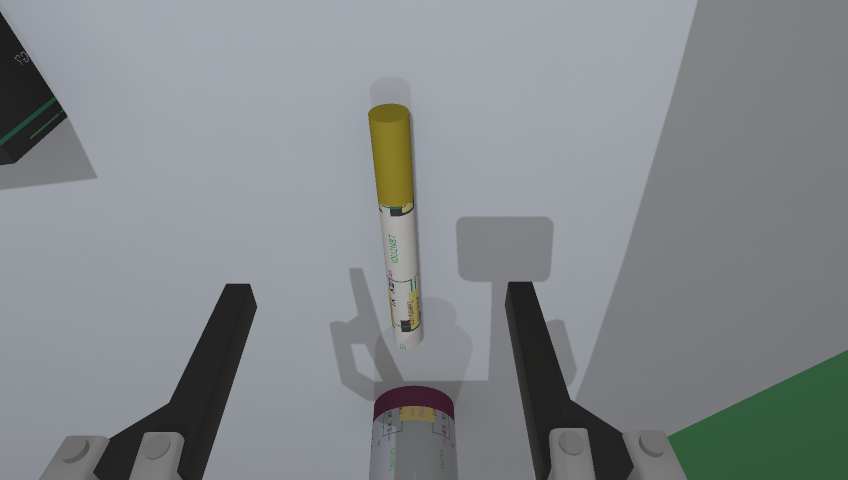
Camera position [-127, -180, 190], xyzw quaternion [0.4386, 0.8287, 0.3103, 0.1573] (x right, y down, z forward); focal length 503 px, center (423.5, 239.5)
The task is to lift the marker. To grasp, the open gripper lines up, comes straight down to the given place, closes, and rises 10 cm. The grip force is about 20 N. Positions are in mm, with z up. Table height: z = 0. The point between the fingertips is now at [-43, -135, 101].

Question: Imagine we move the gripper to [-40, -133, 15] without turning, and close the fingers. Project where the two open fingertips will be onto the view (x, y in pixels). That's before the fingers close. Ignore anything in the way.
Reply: [308, 139] and [474, 138]

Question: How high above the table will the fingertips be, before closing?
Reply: 15 mm

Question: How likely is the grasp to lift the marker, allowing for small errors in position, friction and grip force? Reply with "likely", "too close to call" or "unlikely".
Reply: unlikely
